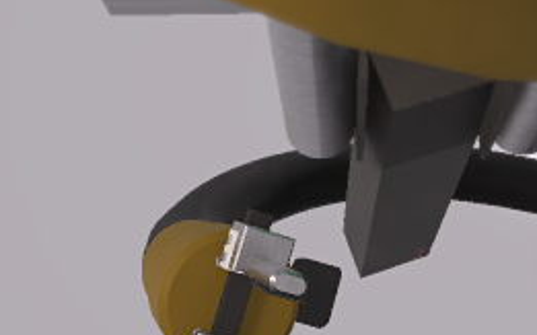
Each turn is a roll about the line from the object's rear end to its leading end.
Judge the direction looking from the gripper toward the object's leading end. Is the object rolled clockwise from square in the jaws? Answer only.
No
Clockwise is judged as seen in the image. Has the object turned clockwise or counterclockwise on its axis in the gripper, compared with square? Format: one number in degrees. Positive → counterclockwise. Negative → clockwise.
18
